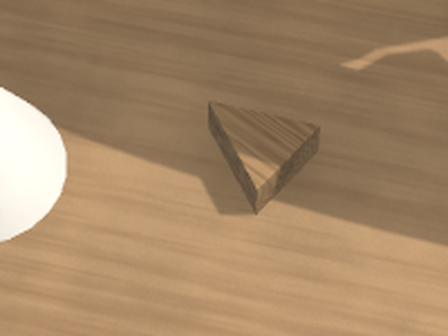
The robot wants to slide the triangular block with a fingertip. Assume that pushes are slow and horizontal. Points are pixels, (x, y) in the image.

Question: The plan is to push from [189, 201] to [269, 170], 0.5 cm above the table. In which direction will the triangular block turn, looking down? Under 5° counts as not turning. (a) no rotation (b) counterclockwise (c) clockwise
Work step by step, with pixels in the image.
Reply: In the image, it goes mostly right.
The center of mass is at [261, 151]. Projected to the push's height, it's at [260, 157].
The push's line passes below the center of mass.
Pushing right, below the center of mass, turns it counterclockwise.
Answer: b
